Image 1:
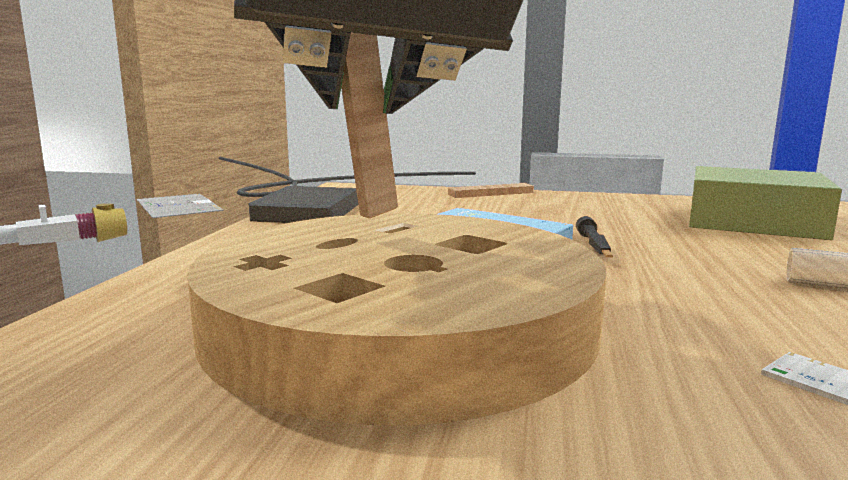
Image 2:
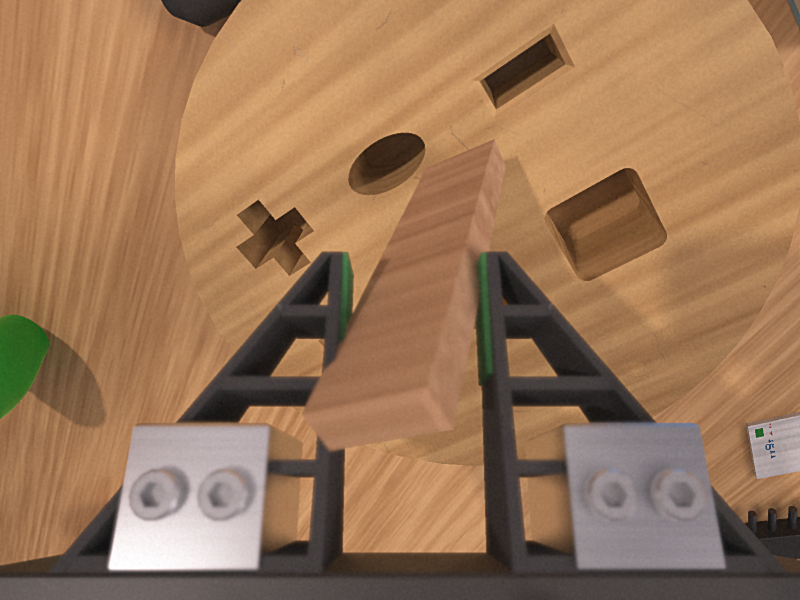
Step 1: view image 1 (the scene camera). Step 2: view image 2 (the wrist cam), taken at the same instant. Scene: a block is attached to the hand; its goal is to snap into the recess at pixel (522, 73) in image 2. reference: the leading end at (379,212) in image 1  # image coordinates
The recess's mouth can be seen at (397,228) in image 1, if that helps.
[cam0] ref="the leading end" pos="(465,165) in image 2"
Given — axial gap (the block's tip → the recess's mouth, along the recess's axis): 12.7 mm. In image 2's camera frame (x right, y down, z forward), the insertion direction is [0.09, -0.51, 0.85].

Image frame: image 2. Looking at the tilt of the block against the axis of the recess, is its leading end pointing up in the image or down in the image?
up
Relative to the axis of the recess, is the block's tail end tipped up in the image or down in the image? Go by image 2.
down
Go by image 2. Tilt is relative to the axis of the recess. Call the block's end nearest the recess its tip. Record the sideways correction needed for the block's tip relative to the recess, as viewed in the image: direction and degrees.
Left, 8°
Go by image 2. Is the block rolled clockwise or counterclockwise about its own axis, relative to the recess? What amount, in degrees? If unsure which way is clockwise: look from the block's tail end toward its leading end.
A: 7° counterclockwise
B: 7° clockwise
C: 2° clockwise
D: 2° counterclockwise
B
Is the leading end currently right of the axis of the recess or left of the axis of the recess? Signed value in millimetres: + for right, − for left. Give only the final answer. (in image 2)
-13
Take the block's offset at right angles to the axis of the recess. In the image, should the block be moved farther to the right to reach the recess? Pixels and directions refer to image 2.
Yes
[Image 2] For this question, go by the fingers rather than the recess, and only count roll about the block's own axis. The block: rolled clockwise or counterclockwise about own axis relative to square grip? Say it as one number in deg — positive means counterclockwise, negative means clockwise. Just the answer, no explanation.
28
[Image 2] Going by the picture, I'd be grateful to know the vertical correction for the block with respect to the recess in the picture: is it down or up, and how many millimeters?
Up, 19 mm
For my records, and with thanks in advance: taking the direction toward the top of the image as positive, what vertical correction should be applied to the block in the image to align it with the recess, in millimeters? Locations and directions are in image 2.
+19 mm
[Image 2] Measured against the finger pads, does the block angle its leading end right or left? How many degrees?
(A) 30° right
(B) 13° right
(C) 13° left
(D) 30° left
B
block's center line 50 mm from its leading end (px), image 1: (365,107)
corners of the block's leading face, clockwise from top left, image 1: (363,216), (389,207), (395,208), (369,218)
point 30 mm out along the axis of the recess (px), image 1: (396,170)
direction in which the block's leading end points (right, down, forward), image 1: [0.10, 0.93, 0.36]
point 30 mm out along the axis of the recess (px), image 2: (537,97)
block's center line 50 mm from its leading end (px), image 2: (425,278)
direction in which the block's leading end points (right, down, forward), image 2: [0.22, -0.58, 0.79]
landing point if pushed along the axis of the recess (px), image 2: (465,151)
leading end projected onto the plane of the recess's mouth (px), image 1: (379,238)
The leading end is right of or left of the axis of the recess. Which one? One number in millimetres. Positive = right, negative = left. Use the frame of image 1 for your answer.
-9
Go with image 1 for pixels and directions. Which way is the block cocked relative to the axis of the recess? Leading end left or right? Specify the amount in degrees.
right, 6°
